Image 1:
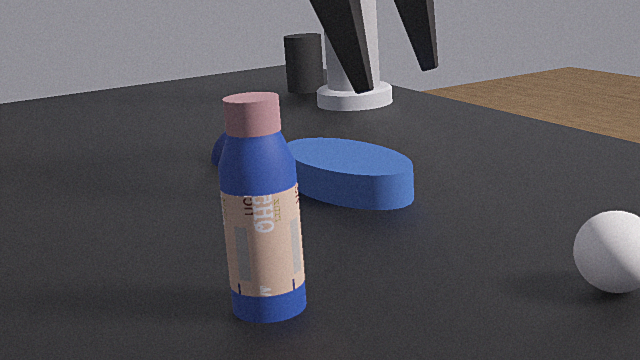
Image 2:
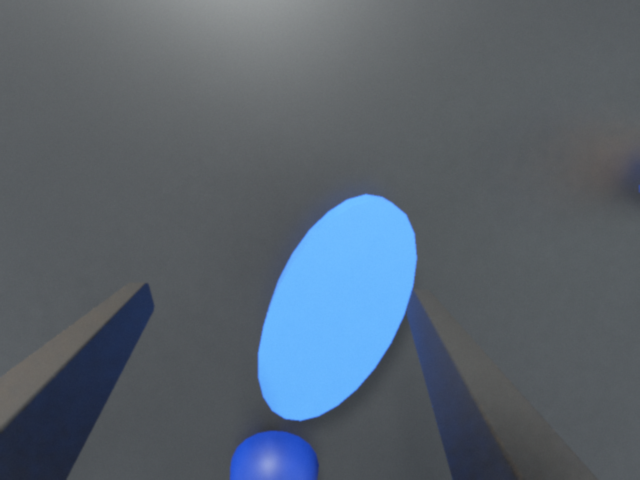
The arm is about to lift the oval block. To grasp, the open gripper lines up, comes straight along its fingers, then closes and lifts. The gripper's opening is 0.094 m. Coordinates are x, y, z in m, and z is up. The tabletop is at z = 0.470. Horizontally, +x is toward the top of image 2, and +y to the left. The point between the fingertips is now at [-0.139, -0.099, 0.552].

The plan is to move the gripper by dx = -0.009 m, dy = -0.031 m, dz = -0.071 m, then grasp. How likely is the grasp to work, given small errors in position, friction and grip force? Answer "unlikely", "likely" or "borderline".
likely
